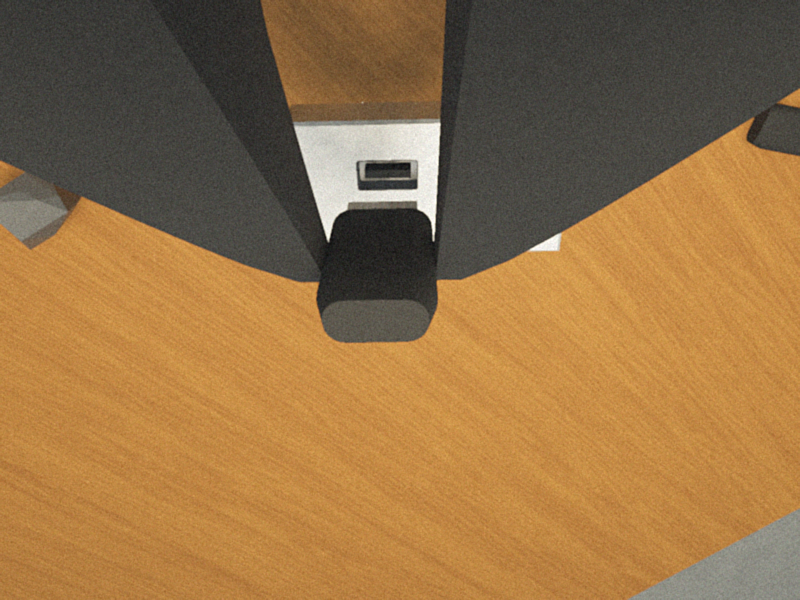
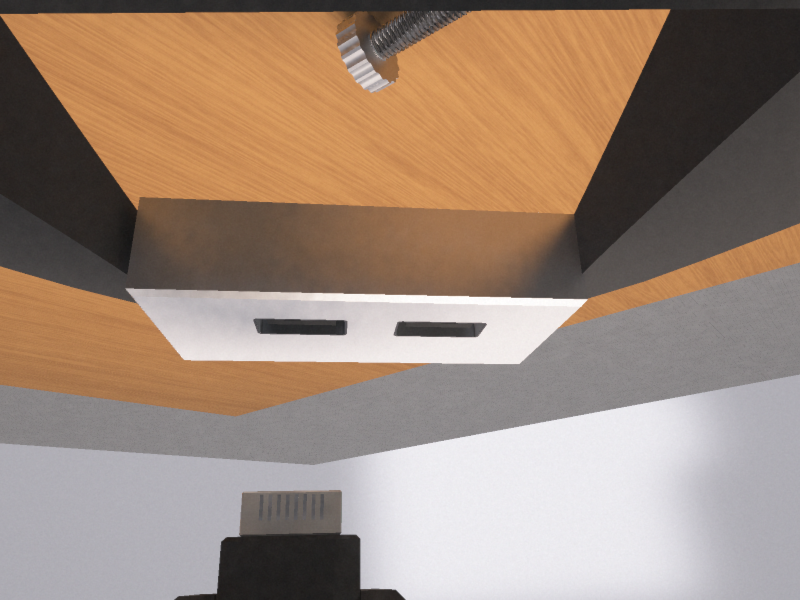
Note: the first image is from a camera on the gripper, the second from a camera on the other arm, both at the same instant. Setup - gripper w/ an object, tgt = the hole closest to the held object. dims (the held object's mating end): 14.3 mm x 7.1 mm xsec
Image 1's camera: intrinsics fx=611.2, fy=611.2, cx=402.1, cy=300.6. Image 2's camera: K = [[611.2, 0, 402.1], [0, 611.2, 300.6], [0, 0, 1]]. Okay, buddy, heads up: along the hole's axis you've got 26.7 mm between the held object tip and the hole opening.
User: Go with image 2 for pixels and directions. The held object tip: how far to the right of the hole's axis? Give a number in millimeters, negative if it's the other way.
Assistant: -0.1
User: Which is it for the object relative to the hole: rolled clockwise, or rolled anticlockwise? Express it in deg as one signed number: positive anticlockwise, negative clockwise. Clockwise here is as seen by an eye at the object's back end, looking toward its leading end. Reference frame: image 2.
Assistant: 0.0
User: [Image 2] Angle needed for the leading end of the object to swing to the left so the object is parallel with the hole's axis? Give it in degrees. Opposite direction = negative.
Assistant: -0.2
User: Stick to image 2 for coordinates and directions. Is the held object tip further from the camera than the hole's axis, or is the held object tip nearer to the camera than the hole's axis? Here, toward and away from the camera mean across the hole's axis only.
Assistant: nearer
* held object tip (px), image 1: (383, 216)
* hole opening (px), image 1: (387, 175)
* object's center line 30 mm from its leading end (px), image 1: (377, 293)
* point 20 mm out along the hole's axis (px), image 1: (384, 209)
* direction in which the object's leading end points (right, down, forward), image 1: [0.01, -0.55, 0.84]
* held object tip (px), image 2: (293, 492)
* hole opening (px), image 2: (301, 327)
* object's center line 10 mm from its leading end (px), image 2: (290, 564)
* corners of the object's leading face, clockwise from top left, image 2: (241, 491), (342, 489), (341, 493), (248, 494)
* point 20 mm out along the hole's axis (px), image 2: (296, 448)
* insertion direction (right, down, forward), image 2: [-0.02, -0.93, 0.36]
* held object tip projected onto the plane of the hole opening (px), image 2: (301, 323)
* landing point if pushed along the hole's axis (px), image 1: (387, 169)
